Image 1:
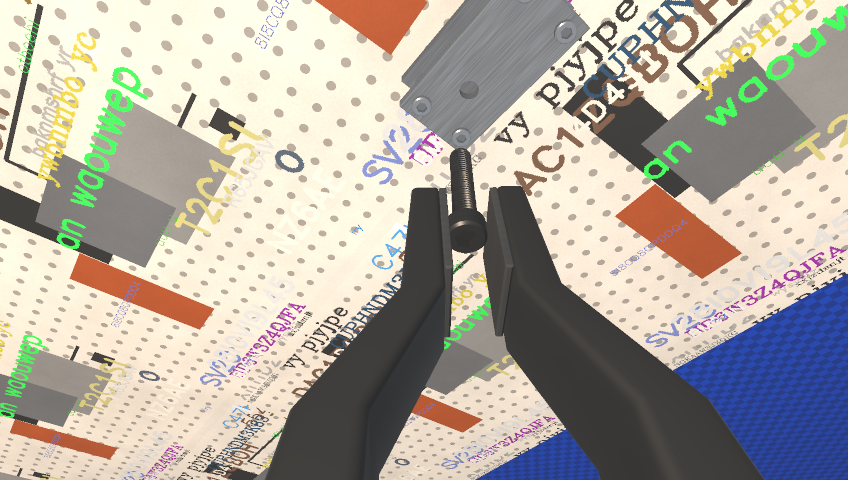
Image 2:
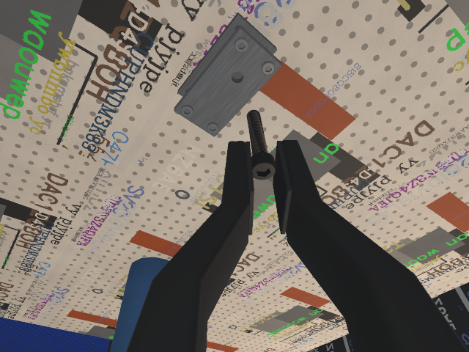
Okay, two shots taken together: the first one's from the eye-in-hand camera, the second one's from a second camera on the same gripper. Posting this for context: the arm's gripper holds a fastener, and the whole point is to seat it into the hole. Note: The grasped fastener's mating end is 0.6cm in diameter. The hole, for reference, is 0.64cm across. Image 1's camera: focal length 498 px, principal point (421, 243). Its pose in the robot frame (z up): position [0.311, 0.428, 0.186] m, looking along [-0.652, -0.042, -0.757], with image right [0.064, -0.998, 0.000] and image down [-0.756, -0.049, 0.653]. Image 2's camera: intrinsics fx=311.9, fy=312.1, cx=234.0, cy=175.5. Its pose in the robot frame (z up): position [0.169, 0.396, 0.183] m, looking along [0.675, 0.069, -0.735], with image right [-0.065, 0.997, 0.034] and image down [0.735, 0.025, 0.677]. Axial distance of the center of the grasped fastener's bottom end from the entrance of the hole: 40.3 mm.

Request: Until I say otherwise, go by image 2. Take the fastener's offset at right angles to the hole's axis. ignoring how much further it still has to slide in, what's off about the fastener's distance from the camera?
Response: it's too close

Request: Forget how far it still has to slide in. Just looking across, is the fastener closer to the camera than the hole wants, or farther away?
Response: closer

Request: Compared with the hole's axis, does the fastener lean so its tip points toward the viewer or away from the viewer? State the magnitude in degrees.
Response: toward, 1°
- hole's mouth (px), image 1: (469, 90)
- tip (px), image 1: (460, 156)
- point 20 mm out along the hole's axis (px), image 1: (473, 117)
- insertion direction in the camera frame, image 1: [0.00, -0.65, 0.76]
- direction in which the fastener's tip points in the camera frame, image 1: [0.02, -0.64, 0.77]
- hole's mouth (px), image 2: (237, 77)
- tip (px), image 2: (253, 115)
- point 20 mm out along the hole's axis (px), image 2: (239, 95)
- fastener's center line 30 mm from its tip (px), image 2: (261, 160)
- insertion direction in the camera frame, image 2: [-0.03, -0.68, 0.74]
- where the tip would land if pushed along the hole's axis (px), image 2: (247, 74)
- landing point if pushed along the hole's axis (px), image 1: (453, 94)
